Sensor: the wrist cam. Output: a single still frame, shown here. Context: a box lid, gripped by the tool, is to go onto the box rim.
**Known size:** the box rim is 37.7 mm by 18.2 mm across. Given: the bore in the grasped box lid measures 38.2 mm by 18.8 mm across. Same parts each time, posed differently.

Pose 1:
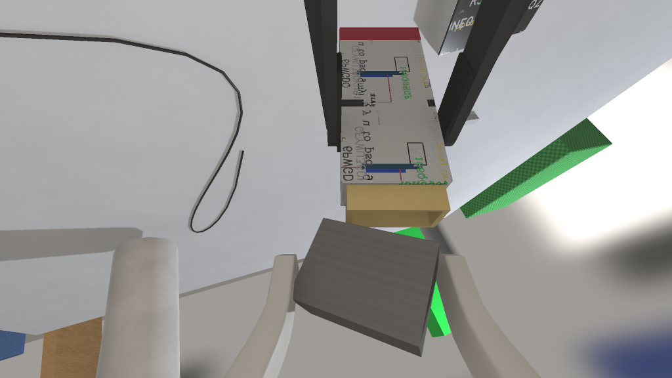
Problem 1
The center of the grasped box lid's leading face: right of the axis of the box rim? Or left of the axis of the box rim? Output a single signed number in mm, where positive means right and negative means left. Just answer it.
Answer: -6.0
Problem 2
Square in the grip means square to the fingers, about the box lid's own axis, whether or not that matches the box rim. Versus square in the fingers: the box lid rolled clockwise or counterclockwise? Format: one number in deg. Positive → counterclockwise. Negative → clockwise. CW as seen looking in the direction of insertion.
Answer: +17
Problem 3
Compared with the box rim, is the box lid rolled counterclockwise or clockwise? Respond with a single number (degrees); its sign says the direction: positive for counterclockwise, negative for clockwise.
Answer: +17
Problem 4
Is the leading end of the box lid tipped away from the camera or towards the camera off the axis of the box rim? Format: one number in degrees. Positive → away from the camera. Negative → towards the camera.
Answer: +8
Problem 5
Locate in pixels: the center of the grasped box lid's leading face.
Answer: [380, 242]

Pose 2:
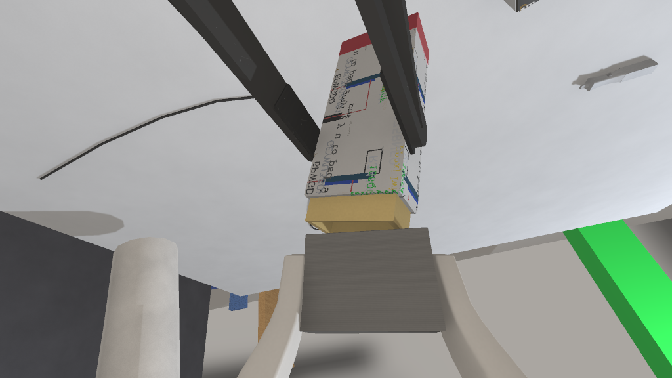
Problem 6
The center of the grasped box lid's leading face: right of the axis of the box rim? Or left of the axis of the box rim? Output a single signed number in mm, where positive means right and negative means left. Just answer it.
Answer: +5.0
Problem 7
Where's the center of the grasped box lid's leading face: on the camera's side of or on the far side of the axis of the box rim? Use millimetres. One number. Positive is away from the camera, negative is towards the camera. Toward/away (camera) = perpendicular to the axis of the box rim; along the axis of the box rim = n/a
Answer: -3.2
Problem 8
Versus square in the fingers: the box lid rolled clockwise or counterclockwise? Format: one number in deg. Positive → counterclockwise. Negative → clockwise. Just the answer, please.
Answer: +9
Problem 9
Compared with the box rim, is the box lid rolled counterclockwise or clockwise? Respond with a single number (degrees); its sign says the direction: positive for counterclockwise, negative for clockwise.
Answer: -20
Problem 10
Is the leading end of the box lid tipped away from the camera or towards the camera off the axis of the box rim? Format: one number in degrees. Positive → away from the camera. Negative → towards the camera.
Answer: +5
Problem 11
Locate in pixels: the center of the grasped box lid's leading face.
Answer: [366, 241]

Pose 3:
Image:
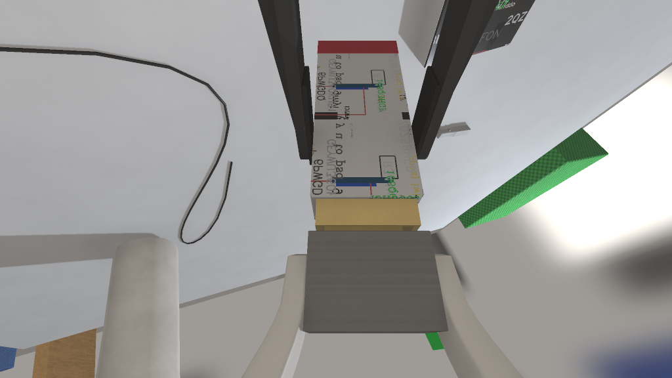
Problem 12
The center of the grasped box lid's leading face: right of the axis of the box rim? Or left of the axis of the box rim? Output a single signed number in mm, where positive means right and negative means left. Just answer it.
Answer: 0.0
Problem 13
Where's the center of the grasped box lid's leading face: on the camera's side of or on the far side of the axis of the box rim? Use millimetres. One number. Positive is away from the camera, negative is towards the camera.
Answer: 0.0
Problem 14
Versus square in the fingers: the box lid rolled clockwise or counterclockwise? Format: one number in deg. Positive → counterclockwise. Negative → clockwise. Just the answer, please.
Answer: 0
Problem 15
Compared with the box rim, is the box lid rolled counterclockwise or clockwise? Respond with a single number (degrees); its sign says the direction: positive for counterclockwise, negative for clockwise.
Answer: 0
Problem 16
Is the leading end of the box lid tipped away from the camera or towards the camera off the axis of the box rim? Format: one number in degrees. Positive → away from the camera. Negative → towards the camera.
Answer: 0
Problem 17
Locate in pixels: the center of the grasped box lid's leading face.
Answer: [366, 241]

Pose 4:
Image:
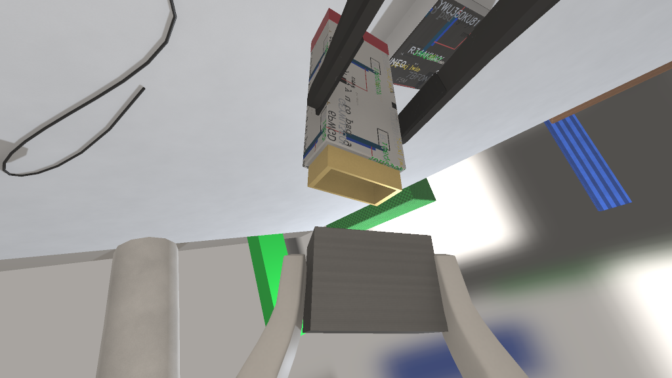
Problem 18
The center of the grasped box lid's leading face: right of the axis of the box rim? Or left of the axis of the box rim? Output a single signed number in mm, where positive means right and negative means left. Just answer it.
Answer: +3.1
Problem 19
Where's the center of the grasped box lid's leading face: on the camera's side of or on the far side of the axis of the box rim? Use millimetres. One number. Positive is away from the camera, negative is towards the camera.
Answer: -3.5
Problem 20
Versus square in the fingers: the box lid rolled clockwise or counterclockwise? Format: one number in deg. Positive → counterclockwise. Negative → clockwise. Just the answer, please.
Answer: -12
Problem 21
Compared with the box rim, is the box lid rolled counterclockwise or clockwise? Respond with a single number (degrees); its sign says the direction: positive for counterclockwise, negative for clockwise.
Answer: +19
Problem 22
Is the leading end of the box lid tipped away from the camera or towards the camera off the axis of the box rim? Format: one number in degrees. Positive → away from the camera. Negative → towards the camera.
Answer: 0
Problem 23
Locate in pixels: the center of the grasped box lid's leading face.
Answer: [365, 241]

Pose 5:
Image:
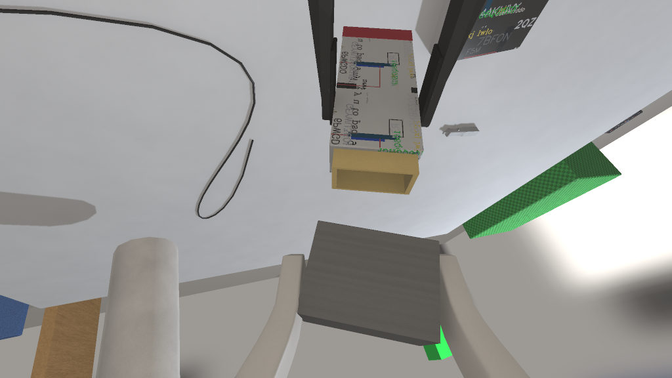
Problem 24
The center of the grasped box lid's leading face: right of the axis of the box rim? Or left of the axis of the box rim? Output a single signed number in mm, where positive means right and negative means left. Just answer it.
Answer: +0.8
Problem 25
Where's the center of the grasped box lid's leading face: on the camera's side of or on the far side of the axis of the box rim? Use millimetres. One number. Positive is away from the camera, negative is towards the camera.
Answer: -6.7
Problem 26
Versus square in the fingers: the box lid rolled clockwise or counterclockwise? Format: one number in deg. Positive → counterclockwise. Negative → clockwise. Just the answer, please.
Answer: 0
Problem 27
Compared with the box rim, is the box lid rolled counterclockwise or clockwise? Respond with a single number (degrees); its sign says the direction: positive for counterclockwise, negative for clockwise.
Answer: +1
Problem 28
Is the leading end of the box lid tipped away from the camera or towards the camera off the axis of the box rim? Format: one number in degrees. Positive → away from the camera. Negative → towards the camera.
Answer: +2
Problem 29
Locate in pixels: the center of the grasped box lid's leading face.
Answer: [373, 241]
